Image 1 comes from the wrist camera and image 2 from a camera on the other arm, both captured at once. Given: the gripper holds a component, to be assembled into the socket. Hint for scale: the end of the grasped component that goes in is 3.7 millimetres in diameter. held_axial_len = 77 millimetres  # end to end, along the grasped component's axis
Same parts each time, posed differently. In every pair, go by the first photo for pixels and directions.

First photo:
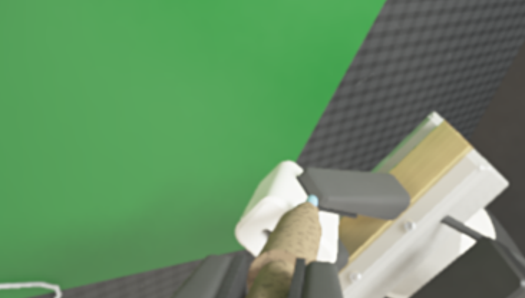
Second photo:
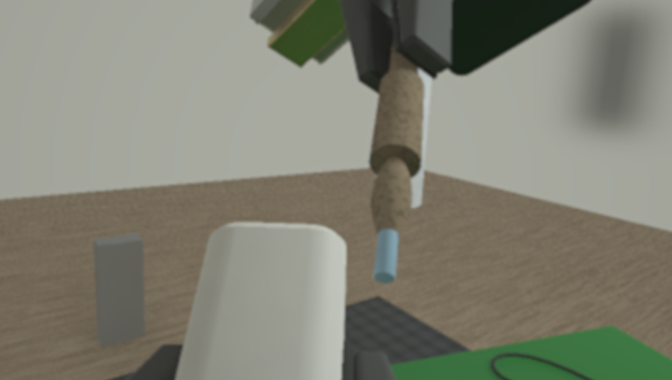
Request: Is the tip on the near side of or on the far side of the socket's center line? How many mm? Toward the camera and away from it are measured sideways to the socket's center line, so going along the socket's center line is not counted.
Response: 14.6 mm to the near side
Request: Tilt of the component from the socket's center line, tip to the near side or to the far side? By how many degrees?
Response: 9 deg to the far side

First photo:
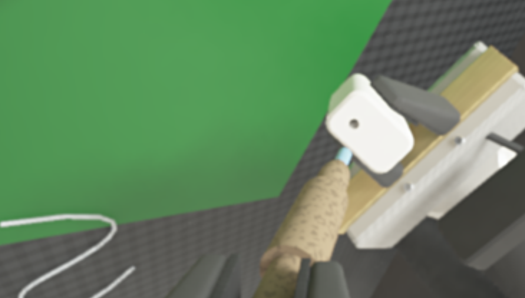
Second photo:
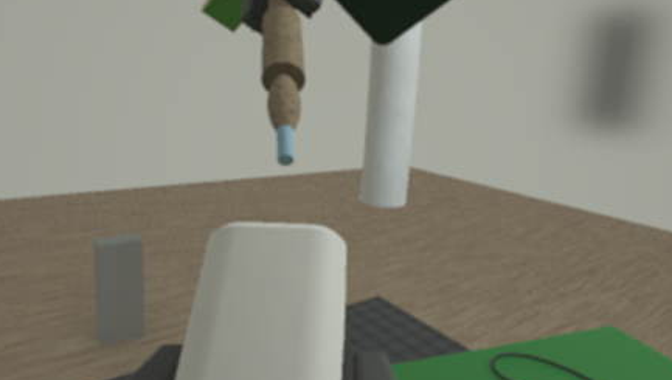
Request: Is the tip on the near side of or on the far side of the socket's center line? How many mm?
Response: 0.8 mm to the far side
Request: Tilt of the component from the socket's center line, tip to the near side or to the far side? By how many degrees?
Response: 2 deg to the near side

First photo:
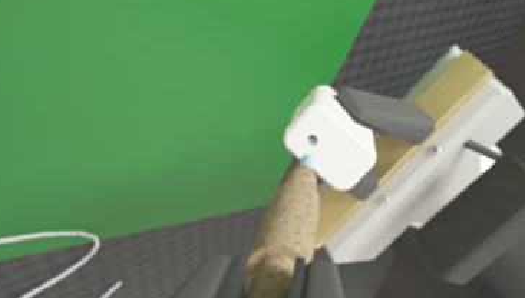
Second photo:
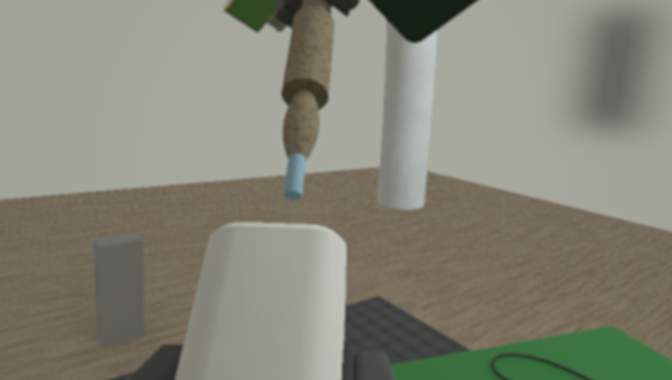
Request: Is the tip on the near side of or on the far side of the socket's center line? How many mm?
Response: 0.0 mm
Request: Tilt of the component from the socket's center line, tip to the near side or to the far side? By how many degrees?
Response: 0 deg

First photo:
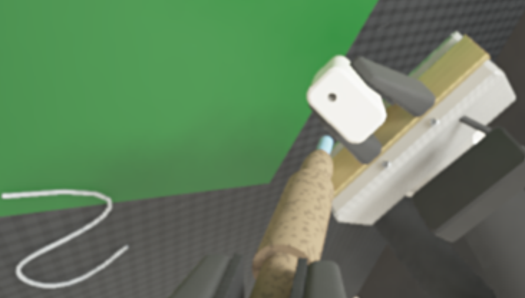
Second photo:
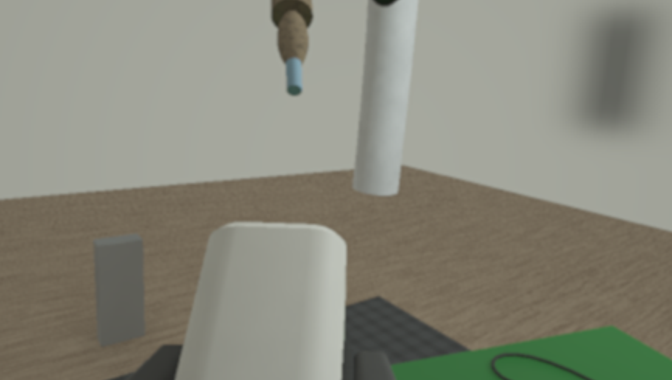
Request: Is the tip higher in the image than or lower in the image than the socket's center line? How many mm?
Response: 3.1 mm lower
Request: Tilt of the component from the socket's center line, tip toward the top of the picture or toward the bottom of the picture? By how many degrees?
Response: 5 deg up

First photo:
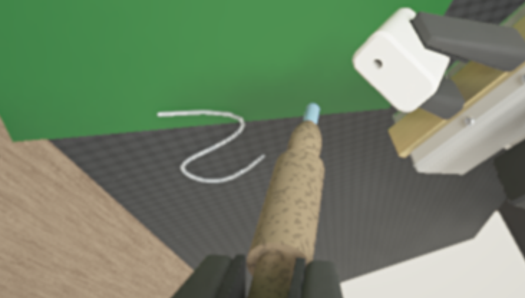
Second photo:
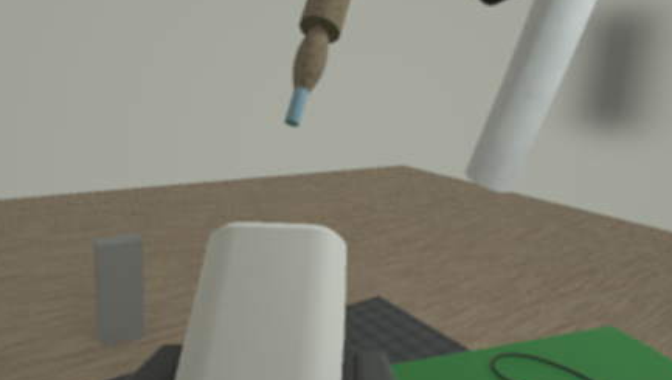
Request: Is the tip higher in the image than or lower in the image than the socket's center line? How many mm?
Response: 1.1 mm higher
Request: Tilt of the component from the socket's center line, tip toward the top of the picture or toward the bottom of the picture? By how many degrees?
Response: 1 deg up
